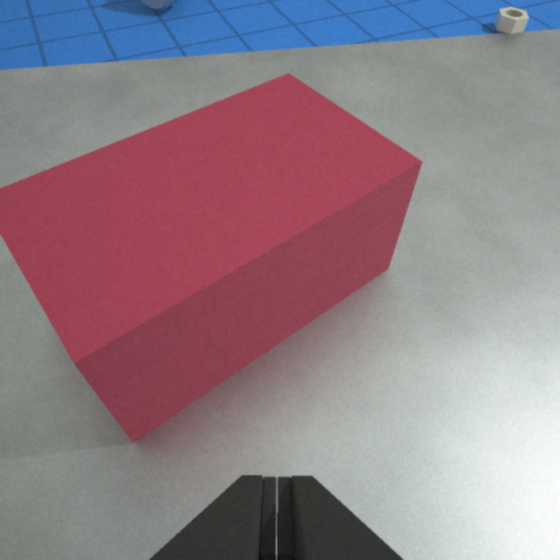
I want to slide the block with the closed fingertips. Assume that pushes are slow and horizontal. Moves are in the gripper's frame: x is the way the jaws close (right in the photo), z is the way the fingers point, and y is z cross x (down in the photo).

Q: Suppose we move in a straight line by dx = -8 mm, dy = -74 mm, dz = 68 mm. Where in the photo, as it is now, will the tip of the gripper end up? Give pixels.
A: (255, 155)

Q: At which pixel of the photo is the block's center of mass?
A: (218, 238)

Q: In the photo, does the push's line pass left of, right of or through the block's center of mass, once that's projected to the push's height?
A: Right of it

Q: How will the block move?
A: It slides, and turns counterclockwise by about 25° (seen from above).
